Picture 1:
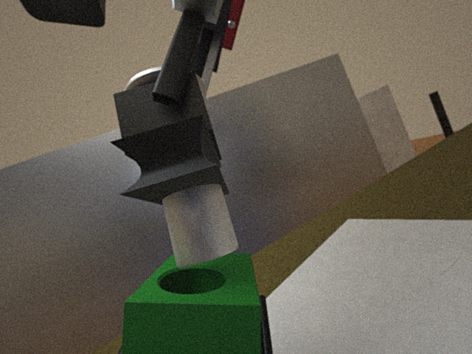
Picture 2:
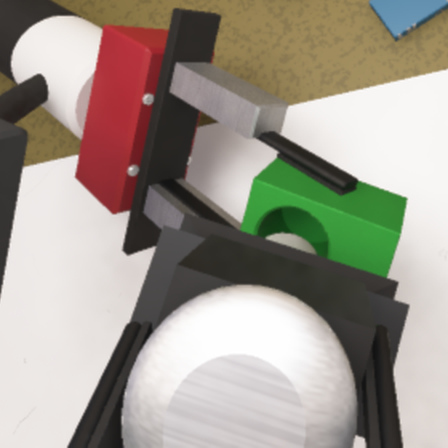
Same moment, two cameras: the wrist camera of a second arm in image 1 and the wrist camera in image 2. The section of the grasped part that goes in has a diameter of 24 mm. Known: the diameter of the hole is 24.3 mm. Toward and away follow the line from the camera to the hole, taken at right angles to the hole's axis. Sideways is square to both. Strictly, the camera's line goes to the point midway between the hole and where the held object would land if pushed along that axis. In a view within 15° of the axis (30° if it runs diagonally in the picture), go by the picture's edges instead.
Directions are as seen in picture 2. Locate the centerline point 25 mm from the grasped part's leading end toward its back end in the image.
[274, 302]
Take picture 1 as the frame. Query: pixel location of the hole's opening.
[193, 277]
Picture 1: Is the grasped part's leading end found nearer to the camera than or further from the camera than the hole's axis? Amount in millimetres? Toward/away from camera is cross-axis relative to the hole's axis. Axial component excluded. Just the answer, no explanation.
0.4 mm further
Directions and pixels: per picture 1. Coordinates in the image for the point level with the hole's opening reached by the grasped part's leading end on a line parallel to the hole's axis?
[208, 276]
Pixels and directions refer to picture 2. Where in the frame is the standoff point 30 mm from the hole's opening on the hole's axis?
[254, 302]
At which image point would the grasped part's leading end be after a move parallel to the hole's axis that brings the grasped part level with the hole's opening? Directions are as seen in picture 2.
[290, 261]
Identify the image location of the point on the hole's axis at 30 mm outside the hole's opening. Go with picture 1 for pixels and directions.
[196, 196]
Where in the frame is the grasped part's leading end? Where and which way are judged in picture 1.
[209, 257]
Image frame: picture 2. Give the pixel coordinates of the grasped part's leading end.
[283, 272]
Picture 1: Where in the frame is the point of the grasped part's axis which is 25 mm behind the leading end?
[192, 195]
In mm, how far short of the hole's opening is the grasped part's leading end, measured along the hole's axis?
7.0 mm
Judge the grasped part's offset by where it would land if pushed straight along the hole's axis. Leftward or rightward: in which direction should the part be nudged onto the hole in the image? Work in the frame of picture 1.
Leftward
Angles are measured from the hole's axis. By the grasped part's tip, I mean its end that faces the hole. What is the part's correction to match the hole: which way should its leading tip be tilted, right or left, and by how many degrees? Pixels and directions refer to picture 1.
Left, 16 degrees
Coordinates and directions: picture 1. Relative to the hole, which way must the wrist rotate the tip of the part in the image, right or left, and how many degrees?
Left, 16 degrees
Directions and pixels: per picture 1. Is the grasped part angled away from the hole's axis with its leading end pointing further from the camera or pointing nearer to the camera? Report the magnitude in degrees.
12° nearer
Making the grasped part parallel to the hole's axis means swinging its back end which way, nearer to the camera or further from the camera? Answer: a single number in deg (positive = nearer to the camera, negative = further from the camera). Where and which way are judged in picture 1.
+12
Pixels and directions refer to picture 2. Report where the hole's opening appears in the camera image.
[290, 245]
